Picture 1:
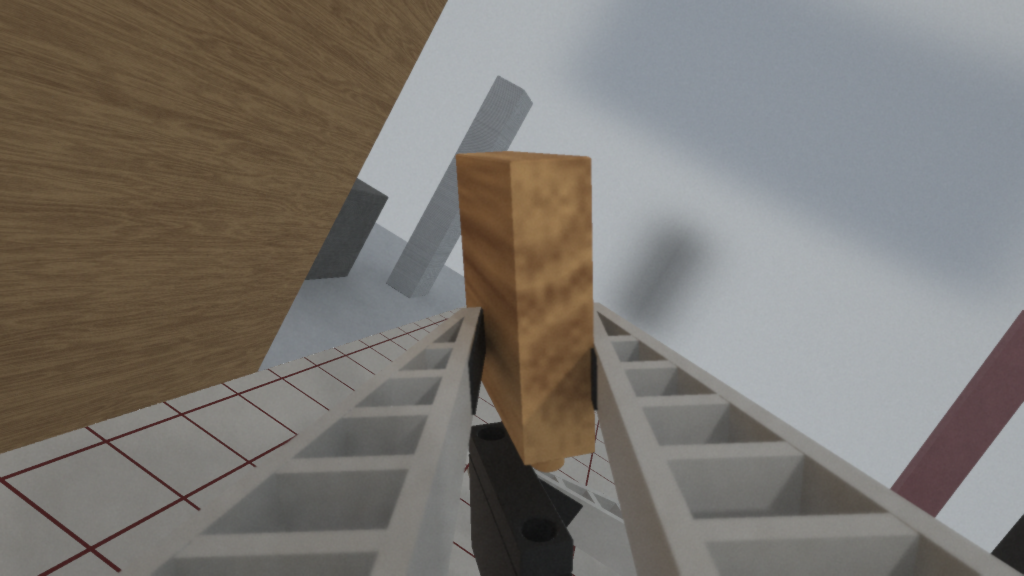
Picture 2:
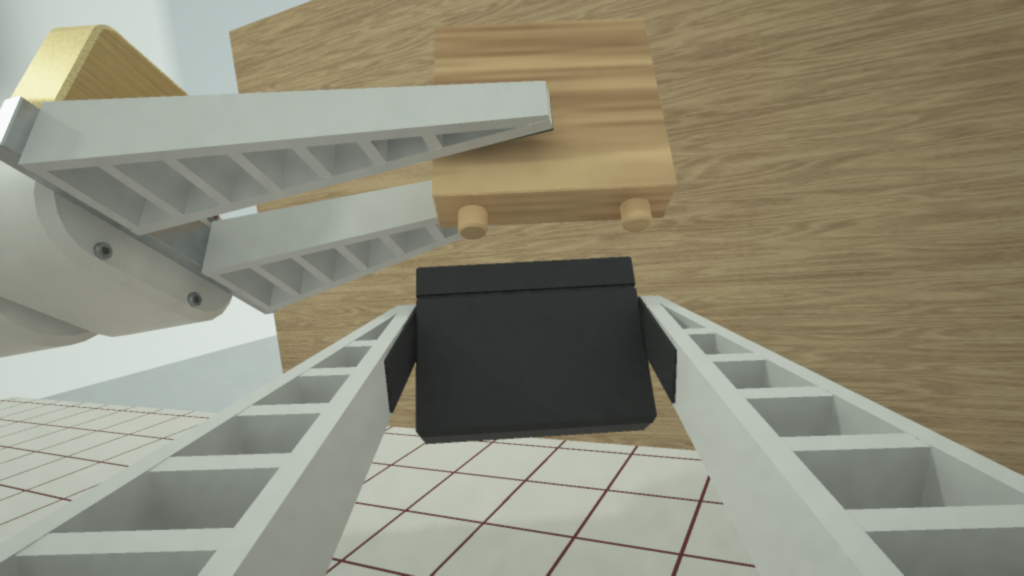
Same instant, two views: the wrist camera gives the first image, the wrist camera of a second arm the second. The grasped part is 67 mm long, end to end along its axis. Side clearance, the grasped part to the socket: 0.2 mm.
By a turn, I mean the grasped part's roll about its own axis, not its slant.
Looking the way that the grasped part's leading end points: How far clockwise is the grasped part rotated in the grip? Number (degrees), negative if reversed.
-15
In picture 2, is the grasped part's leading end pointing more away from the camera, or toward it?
Toward
